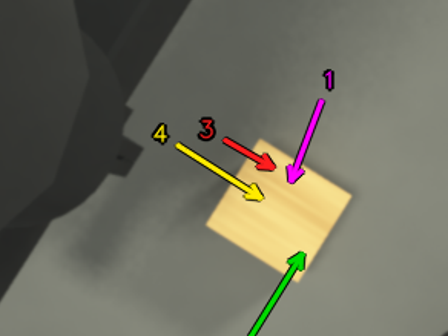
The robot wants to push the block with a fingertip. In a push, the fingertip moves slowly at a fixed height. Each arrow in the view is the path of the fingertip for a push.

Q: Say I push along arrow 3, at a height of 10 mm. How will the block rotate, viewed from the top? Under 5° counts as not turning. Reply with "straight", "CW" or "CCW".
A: CW

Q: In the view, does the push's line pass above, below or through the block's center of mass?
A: Above it

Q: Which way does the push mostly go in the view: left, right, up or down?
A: right

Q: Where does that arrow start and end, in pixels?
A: From [225, 140] to [272, 167]
